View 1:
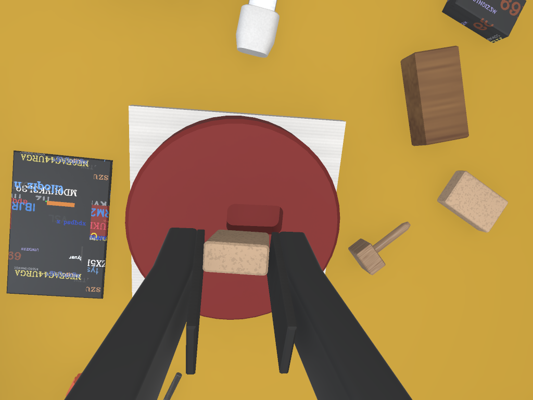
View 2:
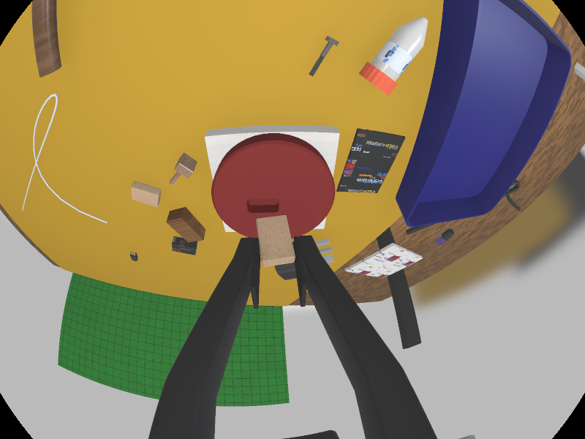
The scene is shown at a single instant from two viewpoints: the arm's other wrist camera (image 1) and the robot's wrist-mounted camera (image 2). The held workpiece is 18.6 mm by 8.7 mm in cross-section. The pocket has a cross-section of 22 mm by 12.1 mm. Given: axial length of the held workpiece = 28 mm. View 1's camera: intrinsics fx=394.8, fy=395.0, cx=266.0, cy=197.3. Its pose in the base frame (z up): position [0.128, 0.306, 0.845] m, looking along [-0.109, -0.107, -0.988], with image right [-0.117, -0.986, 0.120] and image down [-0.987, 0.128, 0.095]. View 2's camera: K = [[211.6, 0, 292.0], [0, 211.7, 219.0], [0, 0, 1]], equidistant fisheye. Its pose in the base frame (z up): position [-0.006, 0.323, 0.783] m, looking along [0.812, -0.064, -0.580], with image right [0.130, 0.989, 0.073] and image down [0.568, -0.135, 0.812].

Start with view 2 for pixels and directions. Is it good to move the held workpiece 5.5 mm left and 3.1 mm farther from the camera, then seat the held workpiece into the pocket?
No. Tilt the held workpiece's back end 8.1 deg left and 14.0 deg closer to the camera, pivoting on its tip. Then make that move, and guide it straight in.
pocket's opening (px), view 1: (254, 219)
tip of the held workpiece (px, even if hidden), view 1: (242, 243)
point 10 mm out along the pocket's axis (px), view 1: (256, 228)
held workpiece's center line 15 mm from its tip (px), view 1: (239, 250)
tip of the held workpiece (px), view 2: (271, 219)
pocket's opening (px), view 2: (263, 206)
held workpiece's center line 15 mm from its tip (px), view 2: (275, 241)
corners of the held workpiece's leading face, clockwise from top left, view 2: (256, 218), (285, 214), (284, 221), (257, 224)
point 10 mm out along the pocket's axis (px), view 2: (262, 215)
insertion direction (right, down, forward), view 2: [-0.08, -0.68, 0.73]
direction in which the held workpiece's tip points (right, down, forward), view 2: [-0.20, -0.83, 0.53]
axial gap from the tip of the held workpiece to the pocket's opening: 17.3 mm
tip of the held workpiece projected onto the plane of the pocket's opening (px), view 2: (271, 202)
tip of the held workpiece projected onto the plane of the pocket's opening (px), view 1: (240, 225)
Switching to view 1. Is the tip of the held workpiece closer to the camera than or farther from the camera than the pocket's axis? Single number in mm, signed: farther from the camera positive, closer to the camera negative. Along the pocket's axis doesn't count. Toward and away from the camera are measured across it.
1.4
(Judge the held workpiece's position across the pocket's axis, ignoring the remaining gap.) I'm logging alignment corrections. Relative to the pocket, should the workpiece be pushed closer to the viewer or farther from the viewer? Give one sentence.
It should be pushed closer to the viewer.
